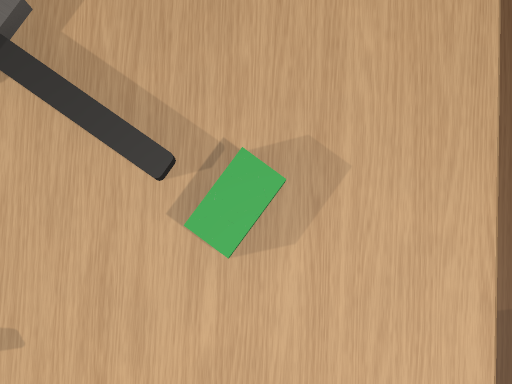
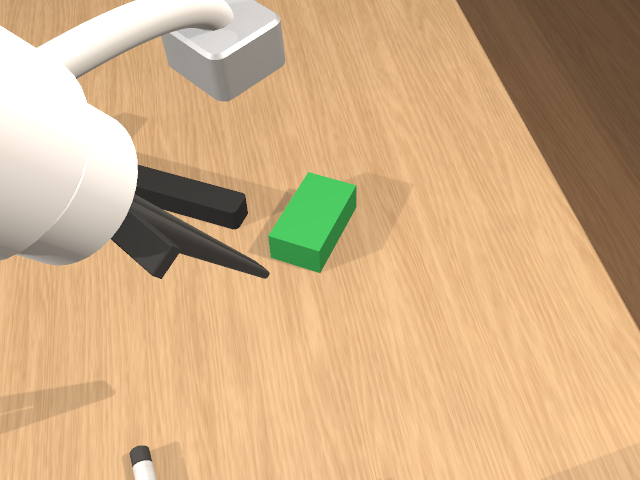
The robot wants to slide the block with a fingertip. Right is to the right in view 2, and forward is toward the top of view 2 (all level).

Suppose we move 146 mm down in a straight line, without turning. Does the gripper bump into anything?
Yes.
